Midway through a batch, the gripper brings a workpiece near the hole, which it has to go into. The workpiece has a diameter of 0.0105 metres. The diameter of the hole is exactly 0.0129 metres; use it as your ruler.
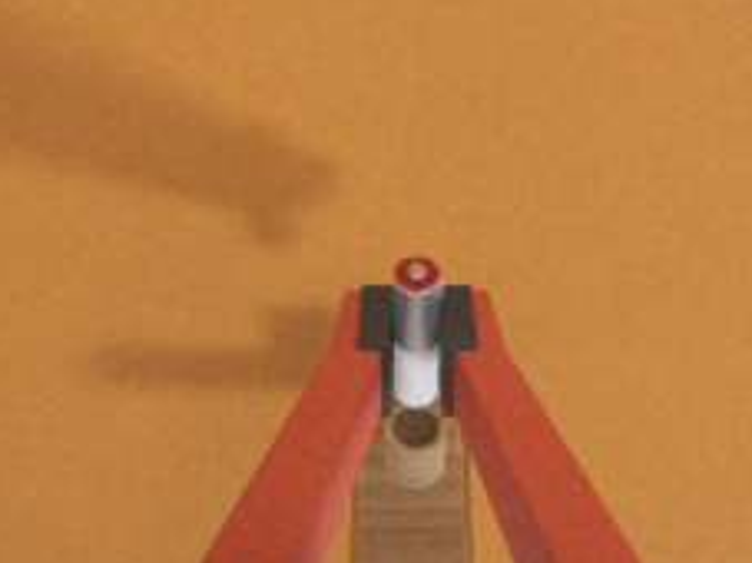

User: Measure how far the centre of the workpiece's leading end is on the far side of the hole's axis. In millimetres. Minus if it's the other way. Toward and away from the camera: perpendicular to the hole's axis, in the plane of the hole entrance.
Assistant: -4.6
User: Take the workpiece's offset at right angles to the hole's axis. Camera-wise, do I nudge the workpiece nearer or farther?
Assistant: farther
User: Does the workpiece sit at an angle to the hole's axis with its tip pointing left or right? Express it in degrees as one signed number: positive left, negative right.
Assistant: 0
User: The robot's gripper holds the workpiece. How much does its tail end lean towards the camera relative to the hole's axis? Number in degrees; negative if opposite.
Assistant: 0
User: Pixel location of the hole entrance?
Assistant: (415, 426)
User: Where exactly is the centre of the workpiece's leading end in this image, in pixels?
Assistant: (415, 389)
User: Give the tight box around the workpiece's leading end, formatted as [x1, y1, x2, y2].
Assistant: [395, 372, 436, 406]
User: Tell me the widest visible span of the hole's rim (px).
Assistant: 47 px
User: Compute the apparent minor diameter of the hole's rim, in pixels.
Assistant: 40 px
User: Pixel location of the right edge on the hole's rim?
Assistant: (439, 427)
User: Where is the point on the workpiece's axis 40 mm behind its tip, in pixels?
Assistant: (417, 285)
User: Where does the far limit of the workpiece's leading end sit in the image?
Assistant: (415, 372)
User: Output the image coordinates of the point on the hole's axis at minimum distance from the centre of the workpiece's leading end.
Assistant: (416, 373)
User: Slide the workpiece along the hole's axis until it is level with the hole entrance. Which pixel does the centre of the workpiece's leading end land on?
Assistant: (414, 441)
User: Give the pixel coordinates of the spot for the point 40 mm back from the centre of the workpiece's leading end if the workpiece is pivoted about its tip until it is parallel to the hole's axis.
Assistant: (417, 285)
